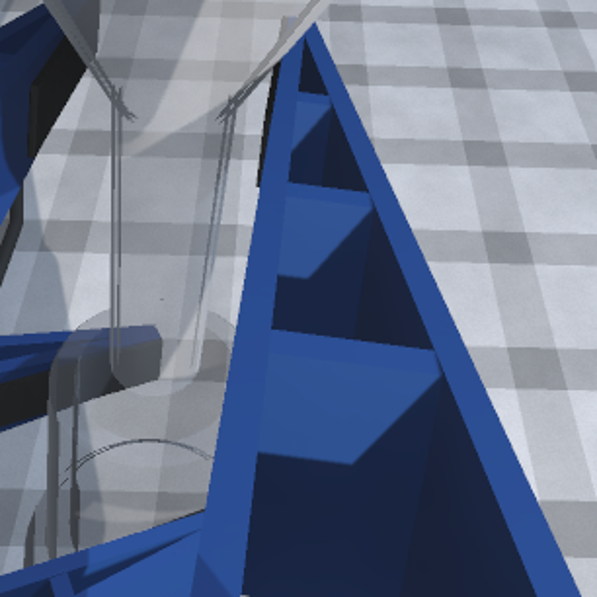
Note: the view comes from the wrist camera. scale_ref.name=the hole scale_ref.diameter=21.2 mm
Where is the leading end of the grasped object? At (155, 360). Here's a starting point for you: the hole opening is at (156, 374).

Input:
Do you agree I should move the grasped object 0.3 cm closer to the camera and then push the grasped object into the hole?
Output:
No. That move goes the wrong way. Move the grasped object 0.3 cm farther from the camera. Then push it straight in.
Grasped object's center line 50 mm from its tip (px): (181, 14)
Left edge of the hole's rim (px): (75, 371)
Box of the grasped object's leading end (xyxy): [110, 327, 199, 396]
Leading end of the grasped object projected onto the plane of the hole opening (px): (153, 389)
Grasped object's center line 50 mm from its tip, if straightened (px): (181, 15)
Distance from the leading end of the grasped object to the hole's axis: 0.3 cm
